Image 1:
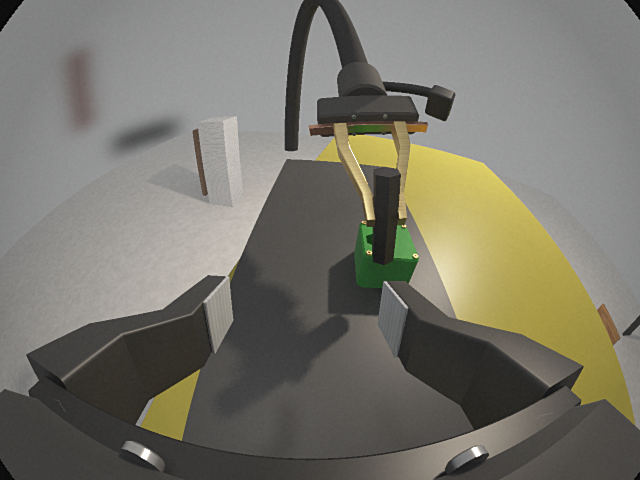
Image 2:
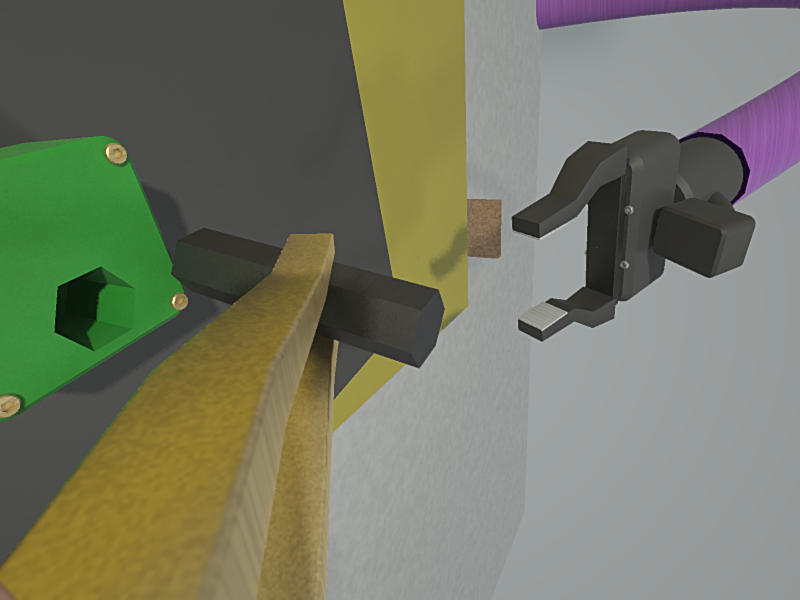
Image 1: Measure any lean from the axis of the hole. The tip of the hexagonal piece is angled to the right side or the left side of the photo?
It is angled to the right side.

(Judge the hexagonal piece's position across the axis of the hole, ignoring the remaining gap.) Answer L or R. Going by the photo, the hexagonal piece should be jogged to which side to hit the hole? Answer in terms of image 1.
L

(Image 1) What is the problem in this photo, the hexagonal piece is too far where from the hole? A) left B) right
B

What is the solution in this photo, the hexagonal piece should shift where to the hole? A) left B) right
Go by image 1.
A

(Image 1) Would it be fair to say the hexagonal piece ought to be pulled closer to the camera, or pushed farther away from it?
pushed

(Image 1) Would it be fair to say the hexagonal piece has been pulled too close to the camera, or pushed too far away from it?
pulled

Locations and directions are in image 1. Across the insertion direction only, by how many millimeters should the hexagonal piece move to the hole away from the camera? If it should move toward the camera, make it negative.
+32.2 mm

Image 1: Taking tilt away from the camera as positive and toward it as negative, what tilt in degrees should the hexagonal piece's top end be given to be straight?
+3°
